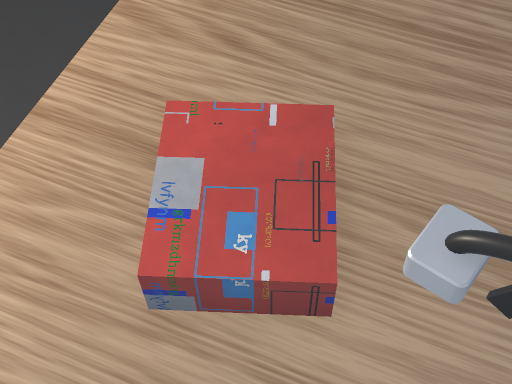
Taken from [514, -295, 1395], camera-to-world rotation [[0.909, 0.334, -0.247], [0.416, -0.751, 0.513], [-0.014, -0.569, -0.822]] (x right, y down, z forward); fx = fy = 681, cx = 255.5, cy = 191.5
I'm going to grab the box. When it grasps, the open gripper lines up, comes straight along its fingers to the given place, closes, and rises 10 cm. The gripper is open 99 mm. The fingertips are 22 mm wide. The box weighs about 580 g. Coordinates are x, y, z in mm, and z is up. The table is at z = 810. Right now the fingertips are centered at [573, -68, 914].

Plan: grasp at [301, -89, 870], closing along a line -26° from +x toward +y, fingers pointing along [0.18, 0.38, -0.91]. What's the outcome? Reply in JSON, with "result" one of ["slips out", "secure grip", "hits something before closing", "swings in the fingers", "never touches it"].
{"result": "slips out"}
